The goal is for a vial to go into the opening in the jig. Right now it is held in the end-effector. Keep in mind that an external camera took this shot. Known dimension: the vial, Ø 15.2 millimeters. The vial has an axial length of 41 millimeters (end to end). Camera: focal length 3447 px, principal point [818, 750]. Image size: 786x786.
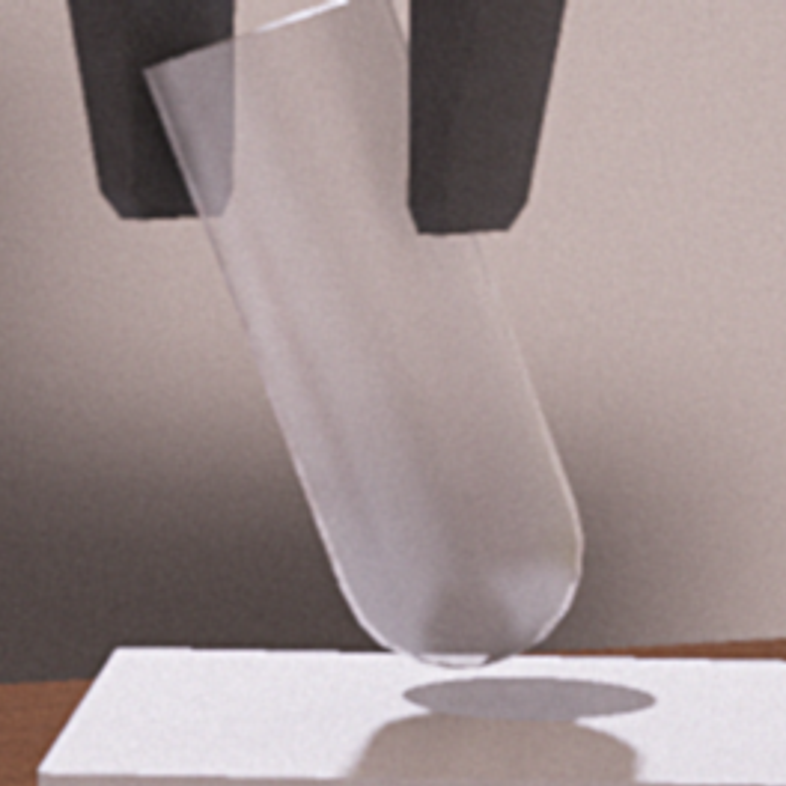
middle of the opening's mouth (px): [530, 697]
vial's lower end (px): [500, 658]
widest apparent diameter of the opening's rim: 257 px
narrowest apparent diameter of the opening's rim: 45 px
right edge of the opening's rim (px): [658, 699]
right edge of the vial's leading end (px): [523, 650]
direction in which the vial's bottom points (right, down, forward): [0.32, 0.91, 0.25]
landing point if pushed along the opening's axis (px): [499, 708]
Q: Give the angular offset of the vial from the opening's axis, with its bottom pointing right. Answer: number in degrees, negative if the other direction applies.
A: 21
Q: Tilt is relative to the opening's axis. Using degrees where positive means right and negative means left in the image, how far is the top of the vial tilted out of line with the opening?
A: -21°
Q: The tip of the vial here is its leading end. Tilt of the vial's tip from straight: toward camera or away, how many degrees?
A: Away, 3°
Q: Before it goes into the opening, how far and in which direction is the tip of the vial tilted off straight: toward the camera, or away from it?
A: 3° away from the camera
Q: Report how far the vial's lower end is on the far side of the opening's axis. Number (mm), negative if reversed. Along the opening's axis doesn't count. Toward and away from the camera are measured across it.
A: -4
